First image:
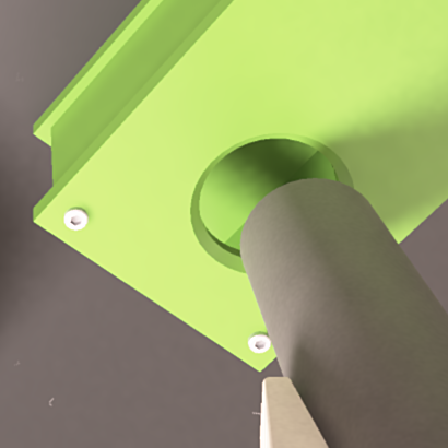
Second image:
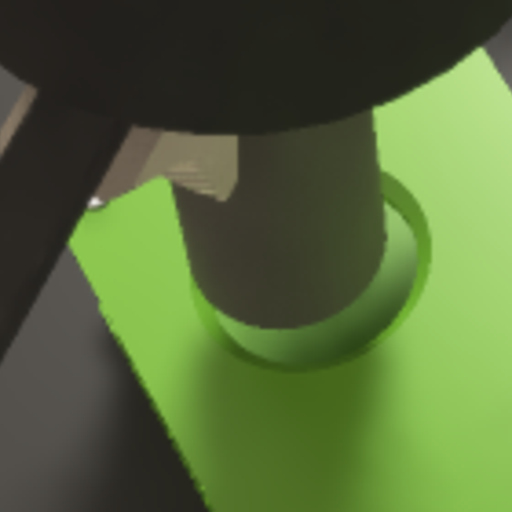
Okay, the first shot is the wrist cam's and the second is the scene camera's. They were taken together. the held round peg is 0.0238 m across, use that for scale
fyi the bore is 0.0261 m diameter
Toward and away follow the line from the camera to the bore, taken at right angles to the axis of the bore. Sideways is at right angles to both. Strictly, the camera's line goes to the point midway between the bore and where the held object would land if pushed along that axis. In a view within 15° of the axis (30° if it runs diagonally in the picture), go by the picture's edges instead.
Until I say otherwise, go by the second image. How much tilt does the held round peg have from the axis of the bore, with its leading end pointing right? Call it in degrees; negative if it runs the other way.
-5
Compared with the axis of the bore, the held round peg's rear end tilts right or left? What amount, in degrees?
right, 5°
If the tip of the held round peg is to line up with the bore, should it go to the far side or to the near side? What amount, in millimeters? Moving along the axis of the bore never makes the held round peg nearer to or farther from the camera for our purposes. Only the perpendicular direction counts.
far side, 3.0 mm
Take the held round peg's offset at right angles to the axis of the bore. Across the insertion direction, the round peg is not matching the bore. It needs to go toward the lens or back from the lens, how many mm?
Back from the lens, 3.0 mm.
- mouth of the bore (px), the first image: (272, 206)
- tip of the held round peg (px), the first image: (310, 242)
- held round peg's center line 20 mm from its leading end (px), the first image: (344, 308)
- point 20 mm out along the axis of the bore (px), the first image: (301, 272)
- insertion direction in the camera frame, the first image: [-0.02, -0.38, 0.92]
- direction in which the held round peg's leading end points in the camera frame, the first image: [0.01, -0.29, 0.96]
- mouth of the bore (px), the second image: (311, 262)
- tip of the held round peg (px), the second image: (287, 240)
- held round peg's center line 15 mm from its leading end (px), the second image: (277, 182)
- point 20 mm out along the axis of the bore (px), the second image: (283, 187)
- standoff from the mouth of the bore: 12.8 mm
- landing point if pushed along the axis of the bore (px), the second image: (305, 287)
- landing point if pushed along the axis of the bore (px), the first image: (291, 202)
